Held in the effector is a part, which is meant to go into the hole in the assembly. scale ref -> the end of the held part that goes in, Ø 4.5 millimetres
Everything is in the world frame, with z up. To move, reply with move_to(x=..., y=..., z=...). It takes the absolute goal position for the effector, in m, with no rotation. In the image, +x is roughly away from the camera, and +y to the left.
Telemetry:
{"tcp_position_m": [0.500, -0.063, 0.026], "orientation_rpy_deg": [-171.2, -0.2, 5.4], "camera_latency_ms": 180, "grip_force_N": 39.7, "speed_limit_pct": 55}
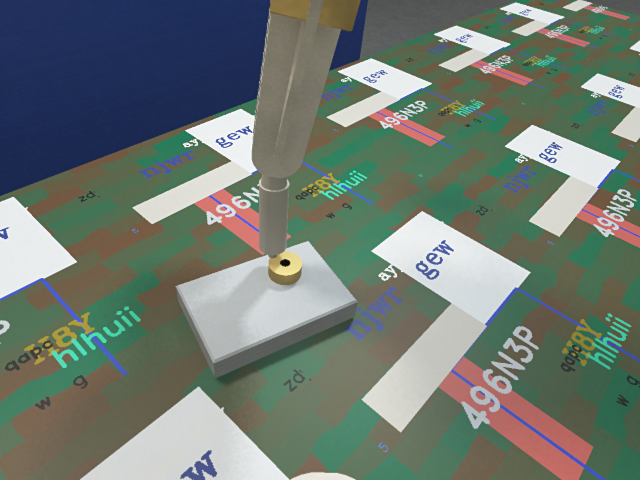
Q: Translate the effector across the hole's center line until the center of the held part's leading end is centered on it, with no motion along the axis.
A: move_to(x=0.496, y=-0.070, z=0.026)
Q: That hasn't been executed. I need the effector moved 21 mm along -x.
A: move_to(x=0.479, y=-0.063, z=0.026)
